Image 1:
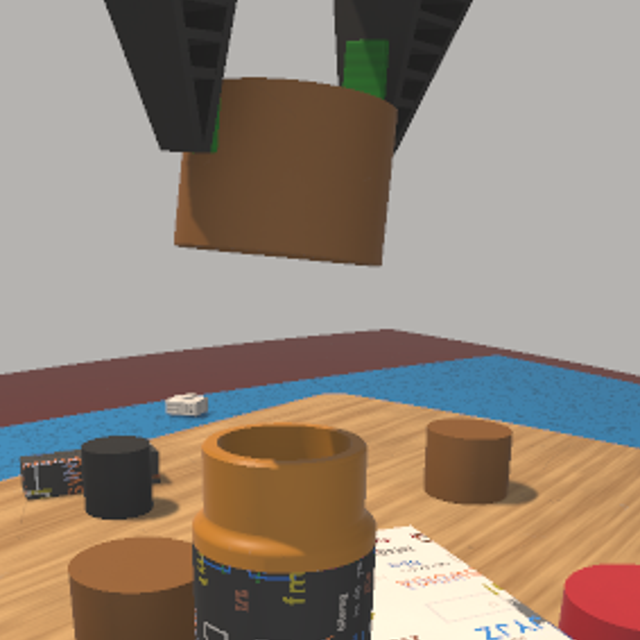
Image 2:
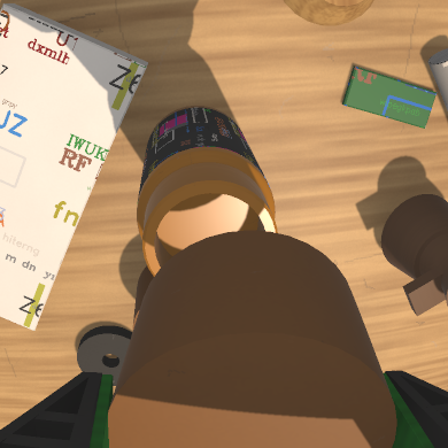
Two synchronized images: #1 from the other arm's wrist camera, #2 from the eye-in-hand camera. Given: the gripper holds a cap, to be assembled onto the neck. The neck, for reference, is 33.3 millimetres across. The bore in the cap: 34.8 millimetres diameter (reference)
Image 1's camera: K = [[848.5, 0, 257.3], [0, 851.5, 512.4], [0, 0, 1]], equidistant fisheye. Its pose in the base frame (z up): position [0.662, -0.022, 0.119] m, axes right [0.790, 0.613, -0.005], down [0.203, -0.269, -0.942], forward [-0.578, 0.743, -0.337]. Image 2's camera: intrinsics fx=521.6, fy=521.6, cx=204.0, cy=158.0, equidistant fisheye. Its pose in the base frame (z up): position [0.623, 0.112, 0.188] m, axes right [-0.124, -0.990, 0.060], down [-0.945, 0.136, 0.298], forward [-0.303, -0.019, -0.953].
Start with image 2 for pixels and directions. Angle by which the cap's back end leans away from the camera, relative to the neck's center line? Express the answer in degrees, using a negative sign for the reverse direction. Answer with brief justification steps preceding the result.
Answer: If it were straight, the cap would be seen about 37° from end-on
It's seen about 34° from end-on
Its back end leans 37 - 34 = 3° toward the camera, so its leading end points away from the camera
Answer: -3

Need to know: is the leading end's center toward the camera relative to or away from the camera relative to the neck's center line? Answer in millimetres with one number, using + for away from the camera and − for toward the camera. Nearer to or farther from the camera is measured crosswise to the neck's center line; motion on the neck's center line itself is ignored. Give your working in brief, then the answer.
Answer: Image 2: leading end at (248, 328), neck at (210, 245)
Image 1: leading end at (277, 255), neck at (284, 441)
Let g be the gap along the axis, d the offset away from image 2's camera, and s the offset to the right in image 2
s ≈ 4.3 mm
In image 2 it looks 15.8 mm out along the axis: 0.46 g + 0.89 d - 0.03 s = 15.8
In image 1 it looks 34.7 mm out along the axis: 0.97 g + 0.14 d - 0.22 s = 34.7
Solving: g = 36.9 mm, d = -1.2 mm
Answer: -1.2

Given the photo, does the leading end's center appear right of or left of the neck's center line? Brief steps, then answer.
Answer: Leading end at (248, 328), neck at (210, 245)
Gap along the axis ≈ 37.1 mm
Pushed straight on, it lands at (227, 238)
Its miss has a component of 17.8 px right
Scale that way ≈ 4.14 px/mm
Offset = 17.8 / 4.14 = 4.3 mm
Answer: right

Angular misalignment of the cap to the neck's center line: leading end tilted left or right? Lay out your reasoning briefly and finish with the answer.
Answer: Leading end at (248, 328)
20 mm back along its center line: (250, 402)
If it were straight, that would be at (265, 405)
The difference has a component of 14.5 px left
At about 6.83 px/mm, that's 14.5 / 6.83 = 2.1 mm
Its back end leans asin(2.1 / 20) = 6° that way, so its leading end points right
Answer: right
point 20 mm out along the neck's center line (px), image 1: (285, 342)
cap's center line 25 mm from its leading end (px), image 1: (290, 124)
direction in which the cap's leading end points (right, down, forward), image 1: [-0.10, 0.96, 0.28]
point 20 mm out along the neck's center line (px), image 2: (217, 288)
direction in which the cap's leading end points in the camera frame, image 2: [0.05, -0.27, 0.96]
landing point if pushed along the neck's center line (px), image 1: (277, 446)

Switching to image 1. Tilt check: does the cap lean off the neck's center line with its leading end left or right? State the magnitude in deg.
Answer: left, 6 degrees

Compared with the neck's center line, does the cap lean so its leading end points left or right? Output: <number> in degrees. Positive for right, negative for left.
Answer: -6

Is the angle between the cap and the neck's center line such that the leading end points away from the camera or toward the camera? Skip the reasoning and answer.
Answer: toward

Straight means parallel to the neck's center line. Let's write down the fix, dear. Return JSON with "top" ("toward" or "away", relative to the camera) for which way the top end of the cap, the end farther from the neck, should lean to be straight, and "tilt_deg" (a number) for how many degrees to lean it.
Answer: {"top": "toward", "tilt_deg": 4}
